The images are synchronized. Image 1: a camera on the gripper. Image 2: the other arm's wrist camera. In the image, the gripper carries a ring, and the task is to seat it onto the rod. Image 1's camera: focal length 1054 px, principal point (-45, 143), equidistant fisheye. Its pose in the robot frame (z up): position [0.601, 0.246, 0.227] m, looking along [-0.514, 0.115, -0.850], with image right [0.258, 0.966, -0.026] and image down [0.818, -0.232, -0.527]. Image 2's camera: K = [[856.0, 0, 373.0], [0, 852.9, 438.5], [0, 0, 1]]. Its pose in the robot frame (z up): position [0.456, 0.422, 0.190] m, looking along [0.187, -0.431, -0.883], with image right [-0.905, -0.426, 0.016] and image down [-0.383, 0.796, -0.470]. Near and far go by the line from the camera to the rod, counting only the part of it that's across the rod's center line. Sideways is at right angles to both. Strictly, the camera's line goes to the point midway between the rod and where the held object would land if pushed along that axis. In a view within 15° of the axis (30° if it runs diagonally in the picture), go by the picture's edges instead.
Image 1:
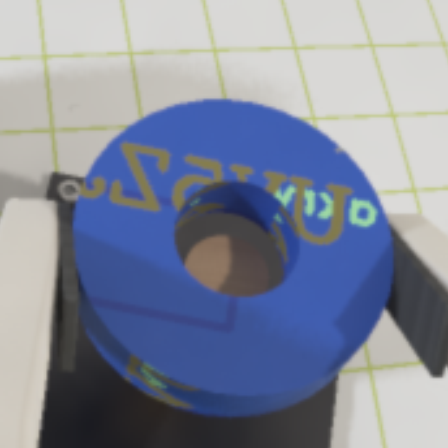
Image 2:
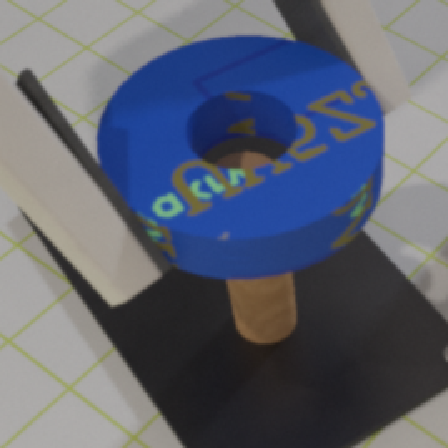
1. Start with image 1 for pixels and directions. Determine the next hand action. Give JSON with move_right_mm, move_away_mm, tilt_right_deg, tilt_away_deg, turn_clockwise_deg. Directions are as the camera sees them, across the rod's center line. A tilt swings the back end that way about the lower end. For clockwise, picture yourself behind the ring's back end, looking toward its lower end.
{"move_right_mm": 1.0, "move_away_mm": -0.4, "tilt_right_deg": 0, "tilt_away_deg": 0, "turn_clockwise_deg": 0}
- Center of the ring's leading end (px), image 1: (224, 267)
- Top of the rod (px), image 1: (226, 274)
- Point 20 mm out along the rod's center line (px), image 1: (250, 224)
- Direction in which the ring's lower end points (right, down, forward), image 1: [0.03, 0.53, 0.85]
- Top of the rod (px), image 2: (244, 179)
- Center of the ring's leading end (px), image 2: (248, 173)
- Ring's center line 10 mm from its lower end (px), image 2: (242, 137)
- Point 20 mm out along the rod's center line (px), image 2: (232, 103)
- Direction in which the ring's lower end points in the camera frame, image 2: [-0.02, 0.47, 0.88]
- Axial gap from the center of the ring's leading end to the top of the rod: 1.5 mm
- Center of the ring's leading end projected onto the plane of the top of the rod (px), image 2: (249, 179)
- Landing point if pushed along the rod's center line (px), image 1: (222, 270)
